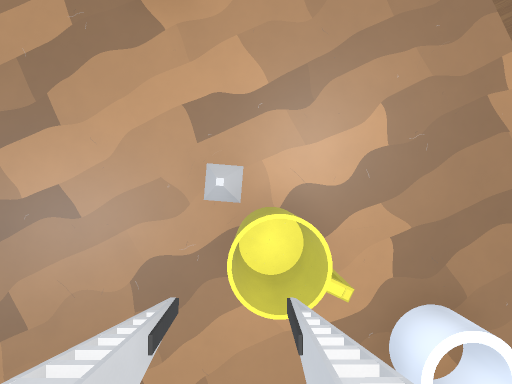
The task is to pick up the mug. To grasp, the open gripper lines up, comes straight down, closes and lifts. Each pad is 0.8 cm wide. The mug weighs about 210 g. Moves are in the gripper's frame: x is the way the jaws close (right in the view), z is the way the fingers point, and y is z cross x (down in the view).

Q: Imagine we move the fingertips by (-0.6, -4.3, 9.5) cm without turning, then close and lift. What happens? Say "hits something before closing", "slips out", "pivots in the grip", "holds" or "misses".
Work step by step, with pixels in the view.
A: Open fingertips: (207, 208) and (266, 209)
Their height above the table: 4.2 cm
Way in: a finger hits the mug at (269, 215).
Answer: hits something before closing

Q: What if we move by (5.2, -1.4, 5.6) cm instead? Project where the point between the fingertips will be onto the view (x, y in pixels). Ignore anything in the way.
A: (306, 249)

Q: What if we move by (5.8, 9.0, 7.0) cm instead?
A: (309, 368)
